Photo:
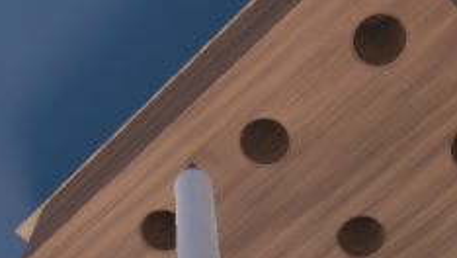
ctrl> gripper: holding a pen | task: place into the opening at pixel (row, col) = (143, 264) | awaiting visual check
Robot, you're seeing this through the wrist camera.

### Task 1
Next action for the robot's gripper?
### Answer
Swing the pen's tail end 6° left and 4° to the far side, pivoting on its leading end. Move the pen 13.8 mm right and 5.6 mm to the near side. Then push it straight in.
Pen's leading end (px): (191, 163)
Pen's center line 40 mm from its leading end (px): (198, 254)
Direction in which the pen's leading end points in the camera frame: [-0.05, -0.53, 0.85]
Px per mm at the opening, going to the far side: 4.7
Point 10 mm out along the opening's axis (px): (263, 165)
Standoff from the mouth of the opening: 1.7 mm
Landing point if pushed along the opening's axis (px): (192, 159)
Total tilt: 7°
